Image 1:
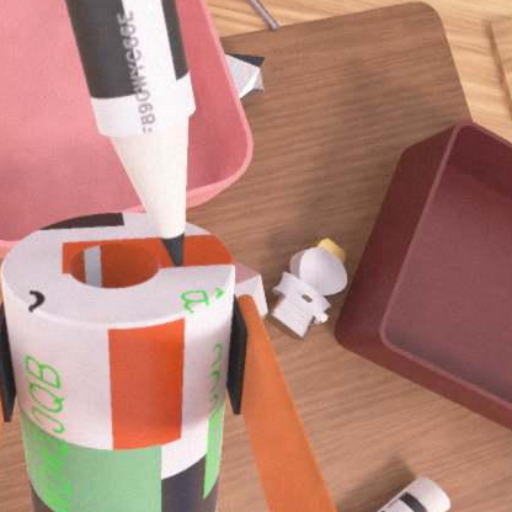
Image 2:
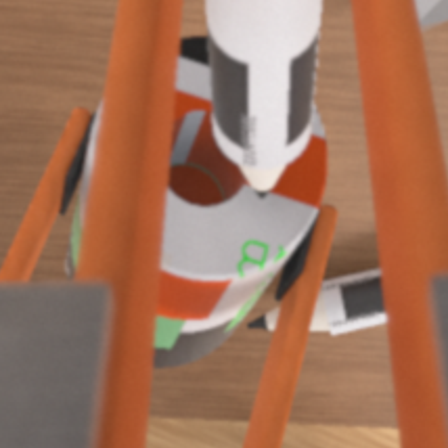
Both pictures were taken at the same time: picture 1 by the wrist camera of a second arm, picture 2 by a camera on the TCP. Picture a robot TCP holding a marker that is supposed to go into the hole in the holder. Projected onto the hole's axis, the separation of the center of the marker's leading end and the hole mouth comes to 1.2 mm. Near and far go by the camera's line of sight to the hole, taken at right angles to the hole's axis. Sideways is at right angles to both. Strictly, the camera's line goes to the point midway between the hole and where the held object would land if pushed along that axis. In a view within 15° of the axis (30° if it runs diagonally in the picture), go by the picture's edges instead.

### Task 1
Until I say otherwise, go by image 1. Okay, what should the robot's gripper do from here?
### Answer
Tilt the marker's tail end 12° to the right, pivoting on its leading end. Move the marker 13.8 mm to the left and 2.5 mm further from the camera. Then slide it straight in.
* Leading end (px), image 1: (178, 265)
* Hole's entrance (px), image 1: (114, 264)
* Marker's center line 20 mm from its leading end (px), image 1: (159, 177)
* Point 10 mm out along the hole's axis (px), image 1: (112, 222)
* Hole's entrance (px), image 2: (205, 157)
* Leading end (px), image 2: (262, 194)
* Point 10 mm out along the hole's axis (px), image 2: (212, 139)
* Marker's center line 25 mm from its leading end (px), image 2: (262, 137)
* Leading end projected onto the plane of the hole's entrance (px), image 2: (260, 196)
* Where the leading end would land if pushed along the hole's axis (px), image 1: (178, 270)
